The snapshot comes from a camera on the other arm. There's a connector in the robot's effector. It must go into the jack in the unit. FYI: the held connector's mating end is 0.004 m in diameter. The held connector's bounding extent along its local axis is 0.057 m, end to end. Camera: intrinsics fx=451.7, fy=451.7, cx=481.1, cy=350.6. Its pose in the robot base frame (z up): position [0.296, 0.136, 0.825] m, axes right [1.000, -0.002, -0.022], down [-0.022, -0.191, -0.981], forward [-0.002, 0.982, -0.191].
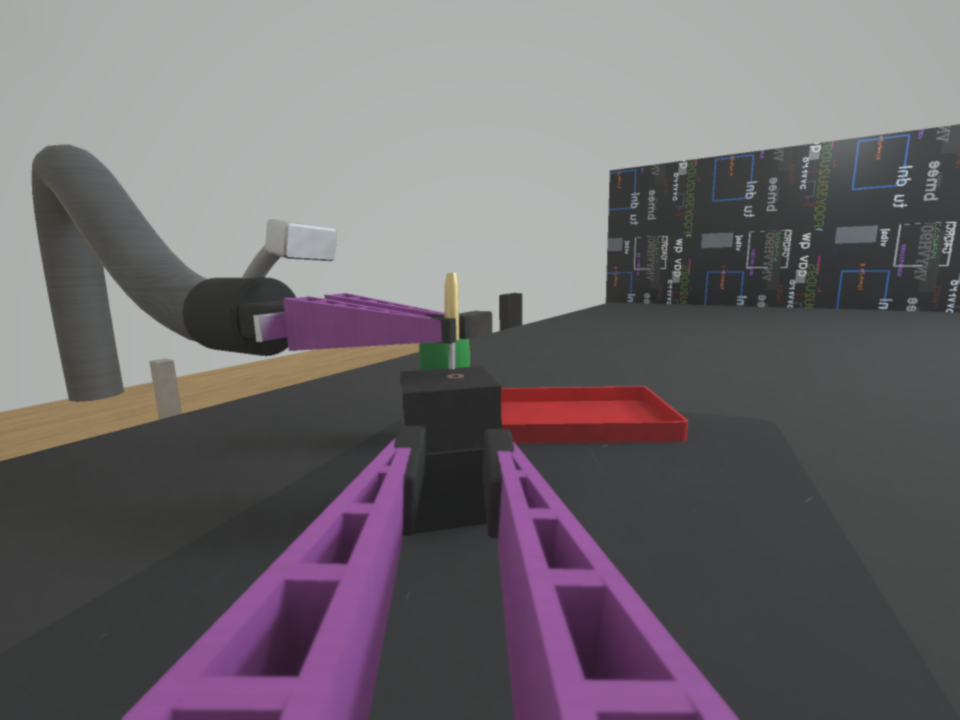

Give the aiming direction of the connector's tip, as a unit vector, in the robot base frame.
[-0.03, -0.05, -1.00]
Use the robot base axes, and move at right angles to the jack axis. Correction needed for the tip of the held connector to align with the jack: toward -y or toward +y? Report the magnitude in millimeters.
Hard to tell from this view: somewhere between 9.0 mm -y and 1.0 mm +y. A closer look or another angle would help.
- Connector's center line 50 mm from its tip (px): (451, 285)
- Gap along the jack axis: 4.1 mm
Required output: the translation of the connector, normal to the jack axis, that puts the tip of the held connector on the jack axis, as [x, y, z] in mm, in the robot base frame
[1.9, -0.9, 0.0]
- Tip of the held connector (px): (452, 369)
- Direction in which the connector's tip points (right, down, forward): [0.00, 0.99, 0.14]
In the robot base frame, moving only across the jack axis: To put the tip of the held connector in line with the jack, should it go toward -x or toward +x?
+x
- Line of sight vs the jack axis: 76°
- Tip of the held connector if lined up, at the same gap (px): (455, 369)
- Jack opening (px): (455, 376)
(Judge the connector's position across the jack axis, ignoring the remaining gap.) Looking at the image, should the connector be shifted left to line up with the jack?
No
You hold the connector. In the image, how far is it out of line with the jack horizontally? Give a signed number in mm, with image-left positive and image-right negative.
+1.9 mm
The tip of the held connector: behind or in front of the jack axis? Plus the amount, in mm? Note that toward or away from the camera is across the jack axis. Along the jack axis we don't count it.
Unclear from this view: probably between 5.0 mm in front and 6.0 mm behind. I'd look again from closer, or from another side.
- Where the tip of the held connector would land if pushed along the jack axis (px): (452, 375)
